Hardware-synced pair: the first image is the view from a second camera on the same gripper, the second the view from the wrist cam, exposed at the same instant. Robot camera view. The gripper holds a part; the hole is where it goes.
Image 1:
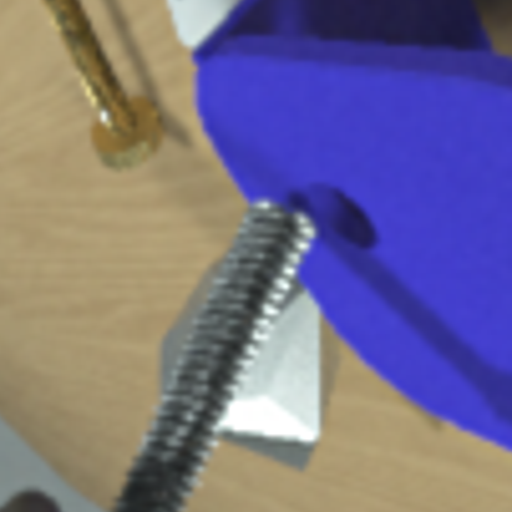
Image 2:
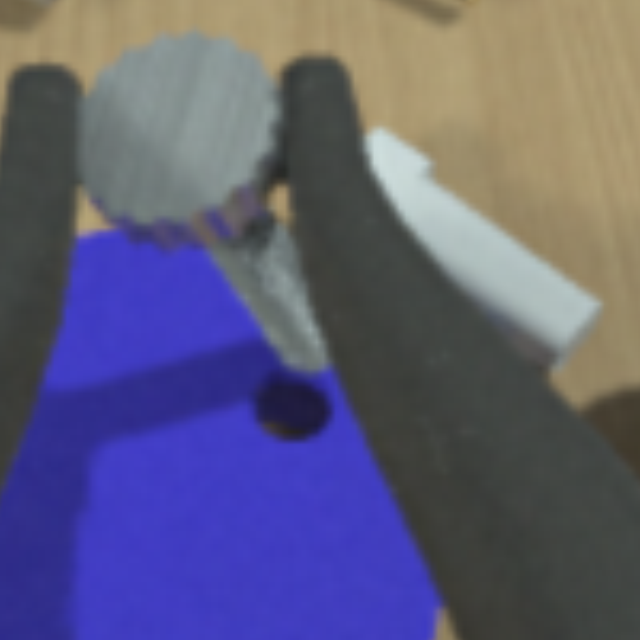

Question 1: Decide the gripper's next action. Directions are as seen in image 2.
Tilt the part's rear end 15° to the right and 11° away from the viewer, pivoting on its tip. Shift the part 1.9 mm to the left and 6.8 mm toward the viewer. Then slide it straight in.
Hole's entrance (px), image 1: (342, 215)
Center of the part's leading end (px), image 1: (282, 217)
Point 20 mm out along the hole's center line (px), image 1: (208, 357)
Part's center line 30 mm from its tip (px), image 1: (167, 467)
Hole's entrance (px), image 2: (292, 404)
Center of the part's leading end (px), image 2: (313, 342)
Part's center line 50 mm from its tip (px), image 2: (179, 137)
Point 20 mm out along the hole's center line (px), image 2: (298, 308)
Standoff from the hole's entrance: 2.4 mm
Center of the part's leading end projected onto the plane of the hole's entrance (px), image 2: (312, 353)
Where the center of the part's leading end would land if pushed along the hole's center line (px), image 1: (298, 201)
